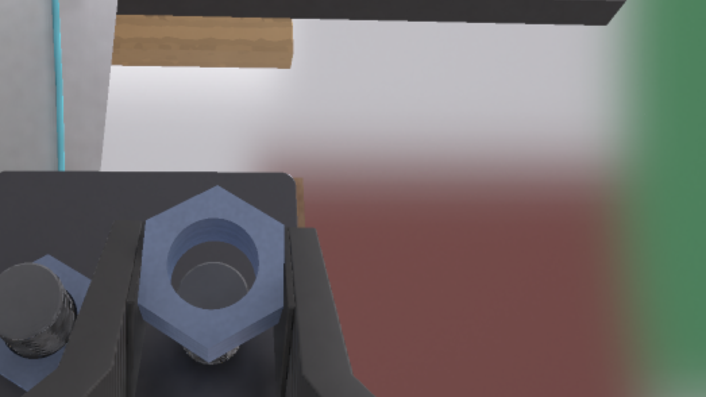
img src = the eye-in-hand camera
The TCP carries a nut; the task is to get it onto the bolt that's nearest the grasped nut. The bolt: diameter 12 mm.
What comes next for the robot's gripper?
It's lined up and straight, so guide it straight on.
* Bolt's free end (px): [212, 297]
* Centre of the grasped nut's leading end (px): [213, 282]
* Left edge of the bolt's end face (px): [175, 297]
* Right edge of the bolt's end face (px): [249, 298]
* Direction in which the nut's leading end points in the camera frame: [-0.07, 0.52, 0.85]
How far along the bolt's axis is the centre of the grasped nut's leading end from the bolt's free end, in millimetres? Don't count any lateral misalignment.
Unclear when looking along the axis: probably 5 to 19 mm. A look from the side would help.
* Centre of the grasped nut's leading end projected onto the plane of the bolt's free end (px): [213, 297]
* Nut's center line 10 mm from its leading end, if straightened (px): [214, 262]
